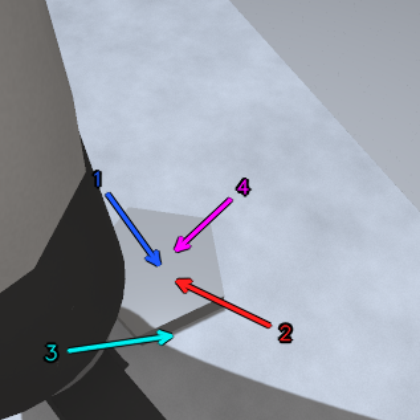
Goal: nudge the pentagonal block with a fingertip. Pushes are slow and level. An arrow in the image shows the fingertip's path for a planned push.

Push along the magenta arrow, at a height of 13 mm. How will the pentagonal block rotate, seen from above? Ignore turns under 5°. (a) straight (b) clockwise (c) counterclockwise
a
